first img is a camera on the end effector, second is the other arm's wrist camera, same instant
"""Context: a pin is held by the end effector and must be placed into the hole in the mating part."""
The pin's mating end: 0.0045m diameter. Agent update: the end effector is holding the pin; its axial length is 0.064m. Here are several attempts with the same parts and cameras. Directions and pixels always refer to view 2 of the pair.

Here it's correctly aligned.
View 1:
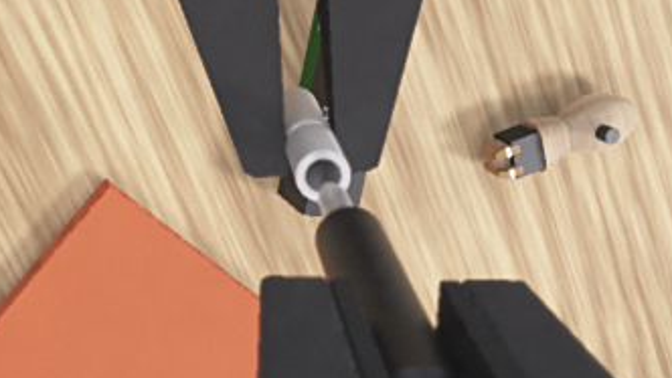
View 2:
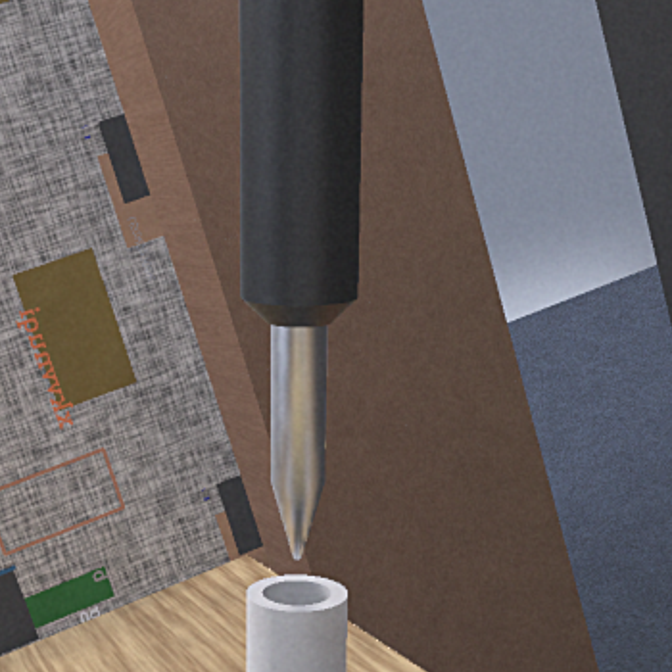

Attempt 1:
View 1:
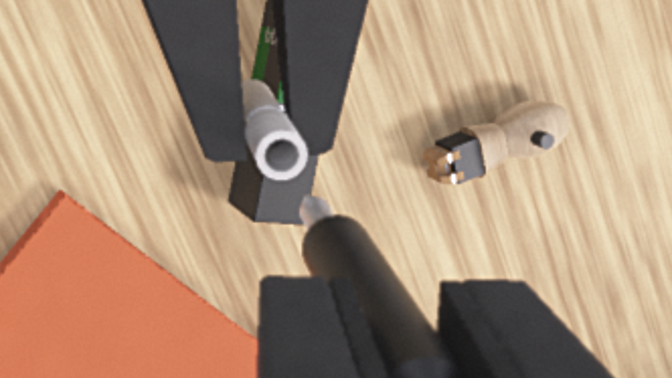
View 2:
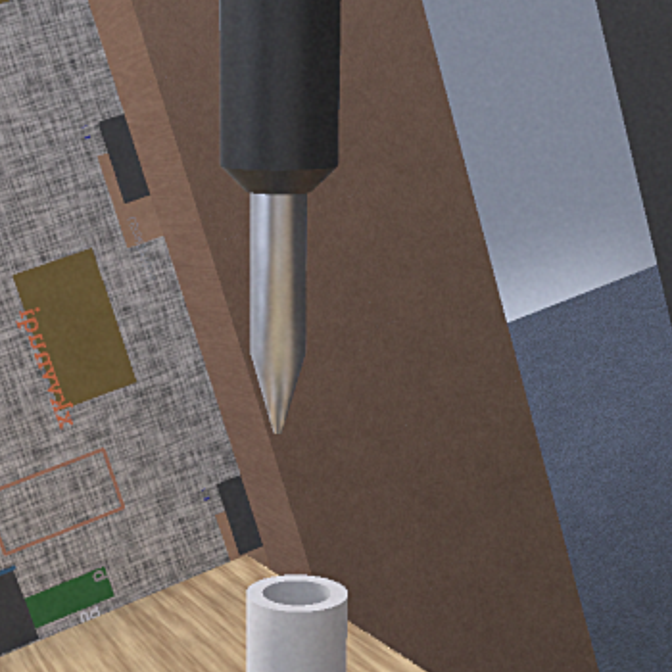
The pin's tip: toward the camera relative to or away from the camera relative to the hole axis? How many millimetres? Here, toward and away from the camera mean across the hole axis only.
2.8 mm away
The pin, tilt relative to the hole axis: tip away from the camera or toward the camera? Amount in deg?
1 degree away
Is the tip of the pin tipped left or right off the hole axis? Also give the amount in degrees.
0 degrees
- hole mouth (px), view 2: (297, 592)
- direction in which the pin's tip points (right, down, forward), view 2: [0.00, 0.96, 0.28]

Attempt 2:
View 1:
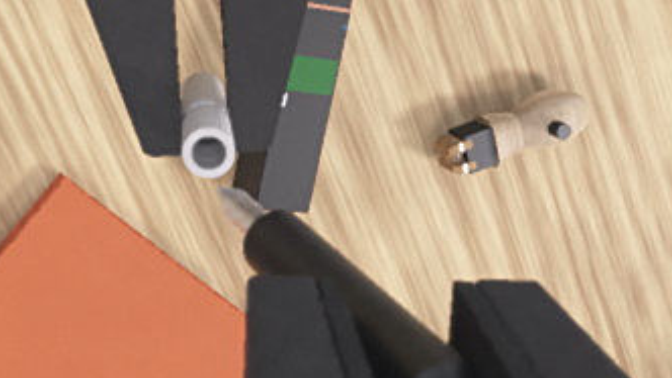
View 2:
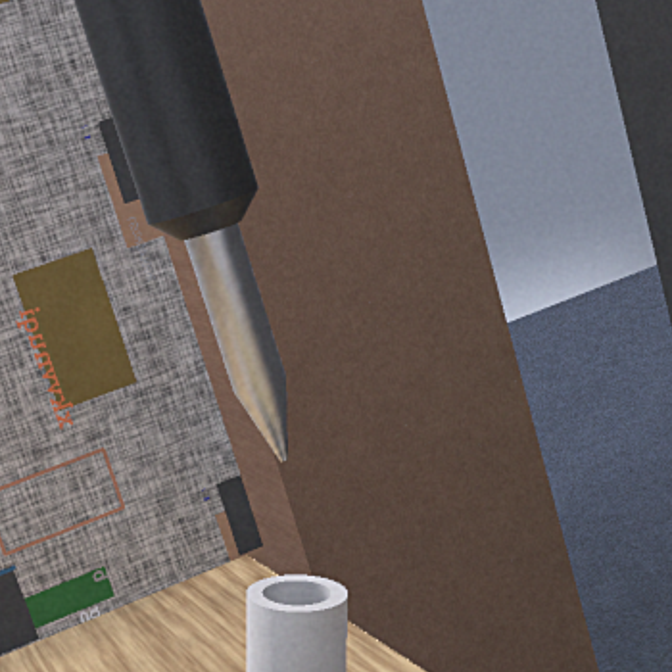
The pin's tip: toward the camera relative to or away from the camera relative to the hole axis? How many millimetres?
2.1 mm away
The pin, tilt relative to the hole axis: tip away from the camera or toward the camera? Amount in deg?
1 degree toward
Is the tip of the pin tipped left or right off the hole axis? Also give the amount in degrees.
17 degrees right
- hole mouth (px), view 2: (297, 592)
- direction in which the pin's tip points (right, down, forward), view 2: [0.30, 0.92, 0.23]

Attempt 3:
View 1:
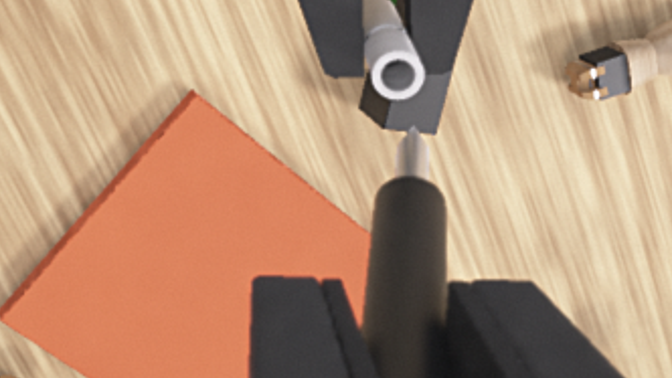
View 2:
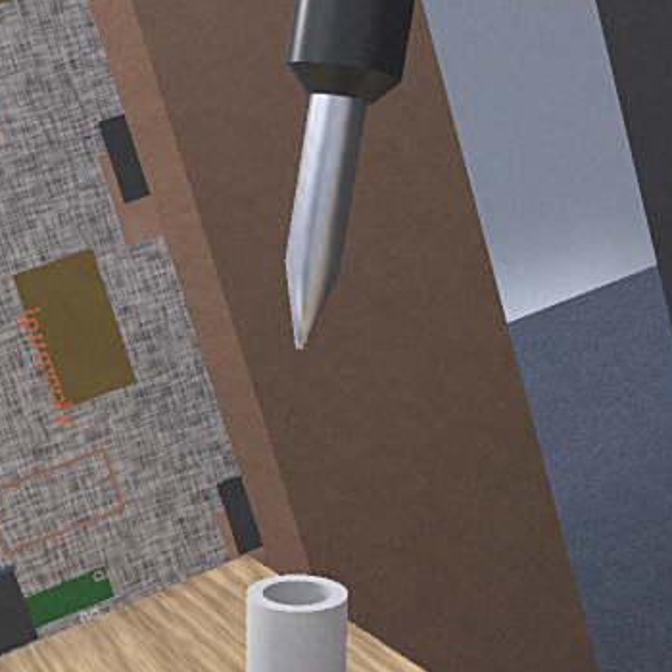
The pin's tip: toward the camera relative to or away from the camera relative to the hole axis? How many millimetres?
1.6 mm away
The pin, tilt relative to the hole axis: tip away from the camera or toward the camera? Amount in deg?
7 degrees toward
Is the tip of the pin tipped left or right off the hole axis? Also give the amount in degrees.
8 degrees left
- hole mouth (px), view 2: (297, 592)
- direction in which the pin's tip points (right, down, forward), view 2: [-0.15, 0.98, 0.15]

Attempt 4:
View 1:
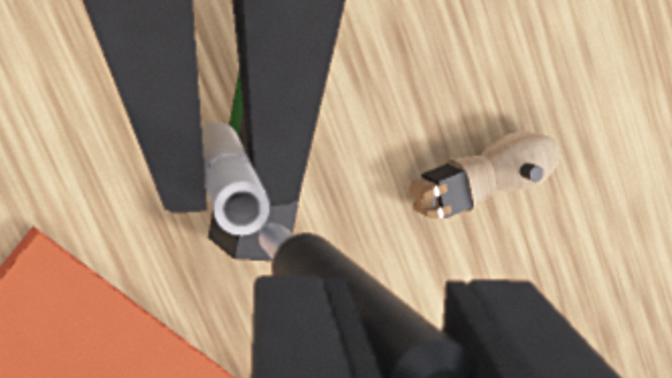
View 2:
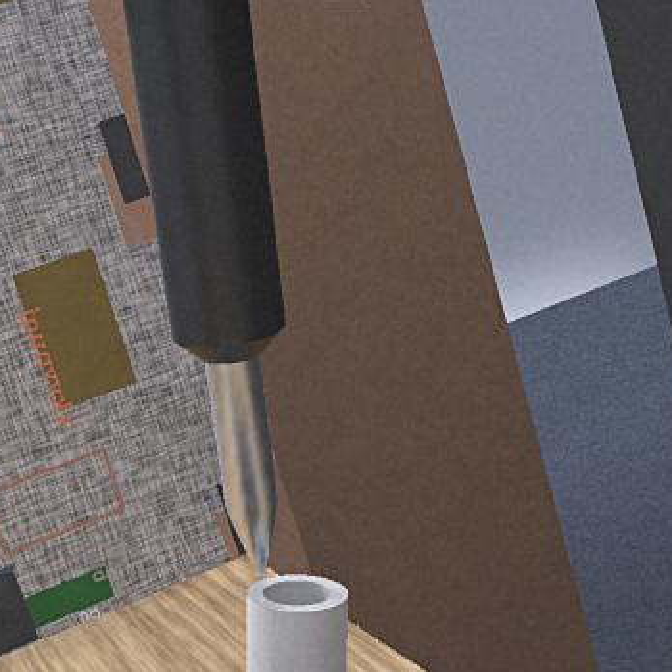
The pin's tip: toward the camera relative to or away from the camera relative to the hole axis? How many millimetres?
2.9 mm away
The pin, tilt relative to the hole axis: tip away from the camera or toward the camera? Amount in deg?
5 degrees away
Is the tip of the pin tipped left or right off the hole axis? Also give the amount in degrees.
7 degrees right
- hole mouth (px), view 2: (297, 592)
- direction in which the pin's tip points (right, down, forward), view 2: [0.13, 0.93, 0.34]
